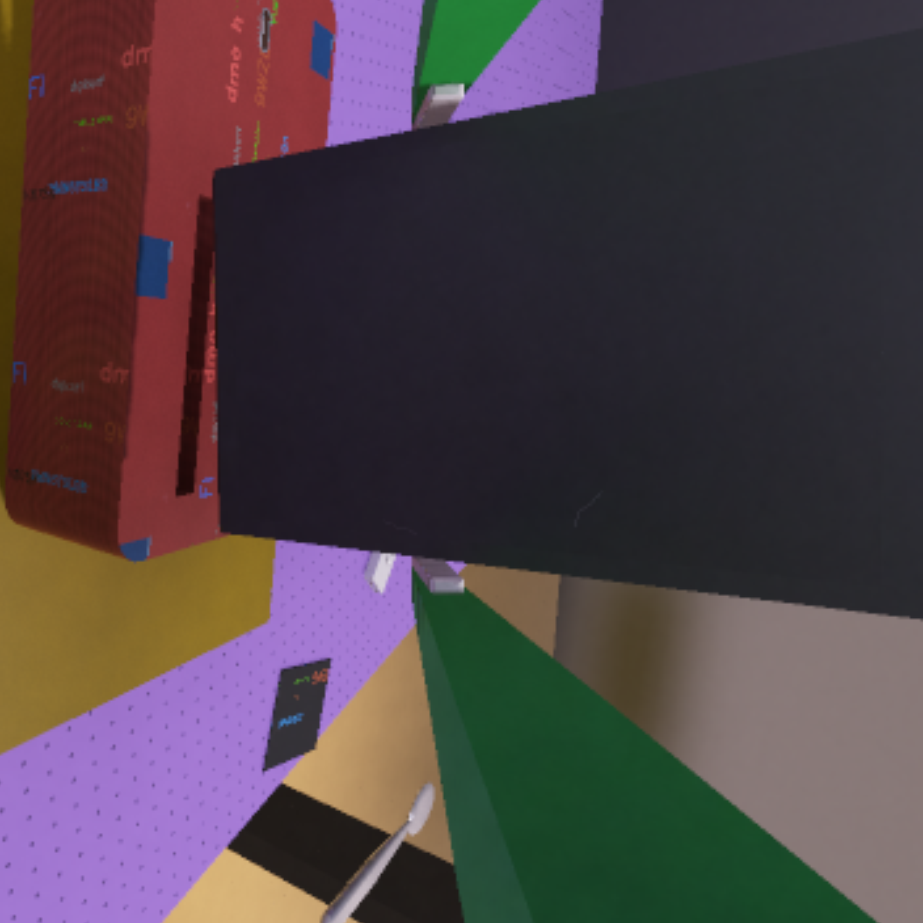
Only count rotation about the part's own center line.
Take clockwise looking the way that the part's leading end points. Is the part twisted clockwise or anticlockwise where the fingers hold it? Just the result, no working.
anticlockwise
